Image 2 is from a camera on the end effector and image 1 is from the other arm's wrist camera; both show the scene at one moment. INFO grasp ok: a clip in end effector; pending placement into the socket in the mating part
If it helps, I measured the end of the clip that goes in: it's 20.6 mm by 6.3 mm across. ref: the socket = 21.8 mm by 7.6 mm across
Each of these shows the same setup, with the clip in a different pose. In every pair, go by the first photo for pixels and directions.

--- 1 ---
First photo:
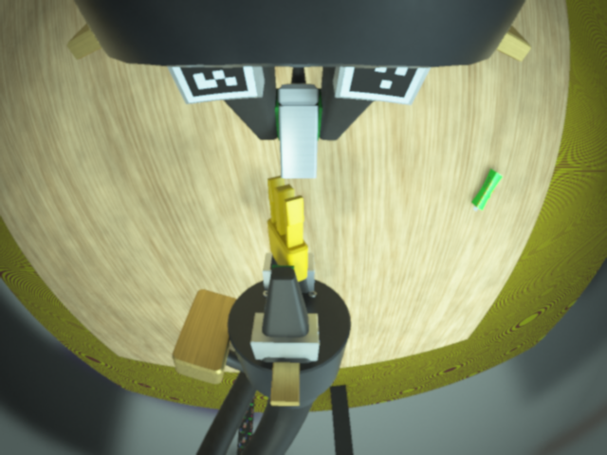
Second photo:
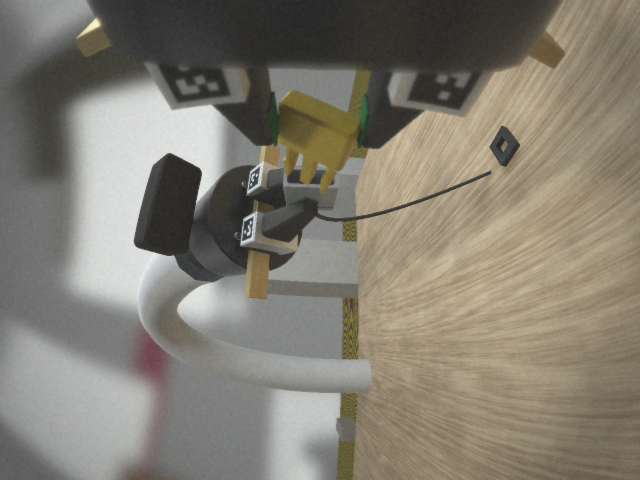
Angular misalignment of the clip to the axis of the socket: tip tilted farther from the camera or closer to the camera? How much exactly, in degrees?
closer, 5°

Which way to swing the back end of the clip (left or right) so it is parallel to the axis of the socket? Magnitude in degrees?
0°

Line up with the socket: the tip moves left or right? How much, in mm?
right, 5.4 mm

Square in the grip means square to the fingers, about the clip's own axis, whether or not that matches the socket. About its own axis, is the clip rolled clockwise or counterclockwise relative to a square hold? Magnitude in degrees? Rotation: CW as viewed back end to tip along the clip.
clockwise, 26°

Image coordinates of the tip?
[283, 187]

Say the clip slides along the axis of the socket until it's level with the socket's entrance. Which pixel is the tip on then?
[283, 165]

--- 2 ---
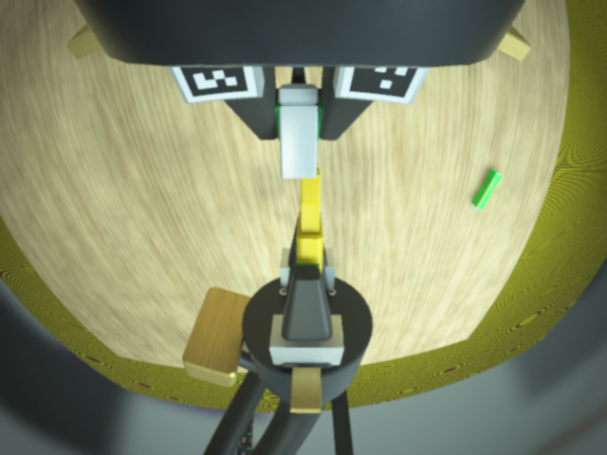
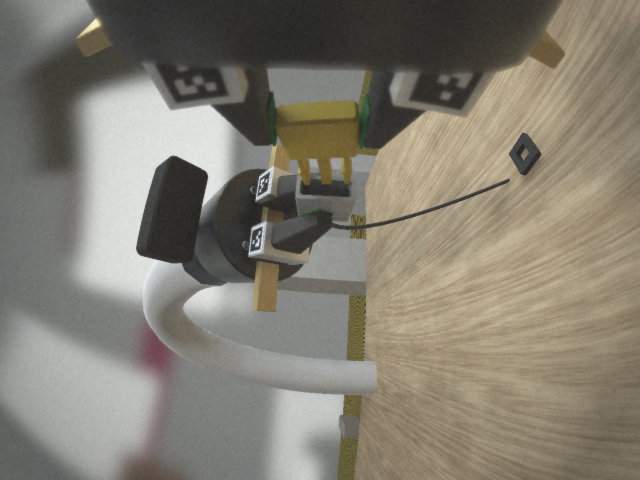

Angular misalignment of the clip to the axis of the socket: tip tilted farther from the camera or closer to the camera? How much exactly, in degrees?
farther, 8°

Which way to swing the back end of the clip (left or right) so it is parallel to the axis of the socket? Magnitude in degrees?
0°

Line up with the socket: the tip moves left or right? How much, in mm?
left, 4.0 mm

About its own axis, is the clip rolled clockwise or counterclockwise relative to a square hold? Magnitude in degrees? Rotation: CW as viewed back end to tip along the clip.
0°

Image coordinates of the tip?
[310, 167]

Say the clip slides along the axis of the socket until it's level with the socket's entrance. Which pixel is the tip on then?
[310, 164]
